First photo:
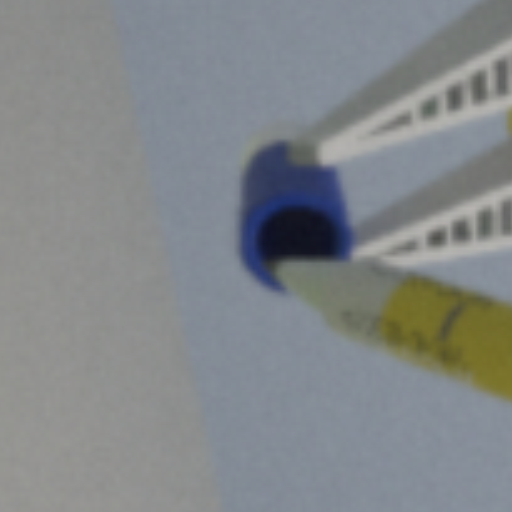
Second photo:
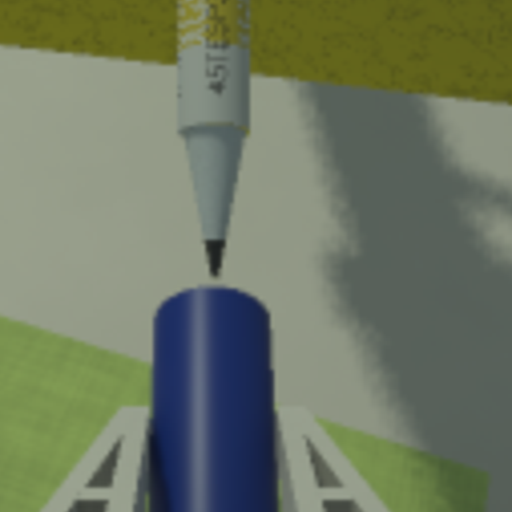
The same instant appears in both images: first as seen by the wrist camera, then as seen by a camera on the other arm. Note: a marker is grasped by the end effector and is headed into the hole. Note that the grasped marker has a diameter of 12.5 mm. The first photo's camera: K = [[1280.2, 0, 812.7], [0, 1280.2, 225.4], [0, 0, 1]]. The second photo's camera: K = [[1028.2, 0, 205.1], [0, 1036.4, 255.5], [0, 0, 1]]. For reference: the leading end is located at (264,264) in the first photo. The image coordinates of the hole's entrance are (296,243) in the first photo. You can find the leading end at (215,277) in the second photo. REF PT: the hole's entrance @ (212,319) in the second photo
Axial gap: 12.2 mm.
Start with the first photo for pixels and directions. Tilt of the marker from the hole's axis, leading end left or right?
Left
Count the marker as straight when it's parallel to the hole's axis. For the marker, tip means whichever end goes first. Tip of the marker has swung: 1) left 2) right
1
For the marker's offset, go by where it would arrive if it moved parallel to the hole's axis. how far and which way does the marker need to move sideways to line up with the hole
5.1 mm right
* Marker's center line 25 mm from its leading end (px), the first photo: (359,297)
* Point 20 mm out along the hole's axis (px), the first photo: (300,278)
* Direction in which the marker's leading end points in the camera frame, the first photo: [-0.81, -0.18, 0.56]
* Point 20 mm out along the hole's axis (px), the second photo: (211,222)
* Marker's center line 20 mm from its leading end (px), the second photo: (214,160)
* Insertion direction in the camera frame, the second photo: [0.00, 0.78, -0.62]
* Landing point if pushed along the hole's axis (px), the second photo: (215,338)
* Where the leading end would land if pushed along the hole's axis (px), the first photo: (264,243)
